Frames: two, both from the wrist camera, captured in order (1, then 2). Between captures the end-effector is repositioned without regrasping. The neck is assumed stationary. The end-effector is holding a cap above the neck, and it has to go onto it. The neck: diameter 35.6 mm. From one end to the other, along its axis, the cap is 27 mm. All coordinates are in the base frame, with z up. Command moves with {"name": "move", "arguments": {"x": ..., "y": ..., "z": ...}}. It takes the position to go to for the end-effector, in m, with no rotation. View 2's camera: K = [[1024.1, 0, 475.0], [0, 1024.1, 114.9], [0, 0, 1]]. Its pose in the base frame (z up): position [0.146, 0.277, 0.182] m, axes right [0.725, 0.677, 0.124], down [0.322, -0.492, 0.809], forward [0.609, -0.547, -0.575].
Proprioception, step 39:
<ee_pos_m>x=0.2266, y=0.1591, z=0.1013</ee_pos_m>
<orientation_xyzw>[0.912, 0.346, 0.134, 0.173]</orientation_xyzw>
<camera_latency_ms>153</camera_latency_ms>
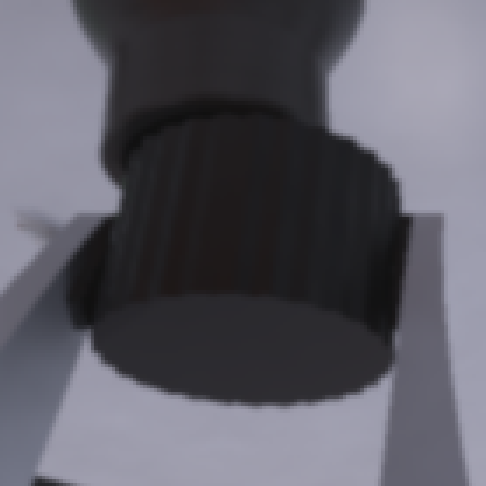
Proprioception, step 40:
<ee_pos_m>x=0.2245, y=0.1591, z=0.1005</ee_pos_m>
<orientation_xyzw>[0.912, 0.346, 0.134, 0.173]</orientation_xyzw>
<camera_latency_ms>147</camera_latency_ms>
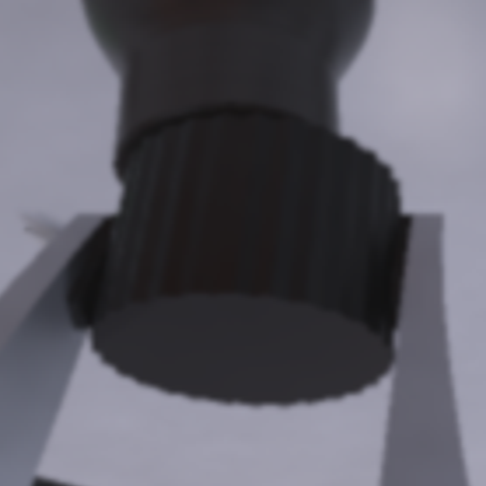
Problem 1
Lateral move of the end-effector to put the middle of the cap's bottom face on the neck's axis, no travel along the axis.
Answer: {"name": "move", "arguments": {"x": 0.2201, "y": 0.1554, "z": 0.1005}}
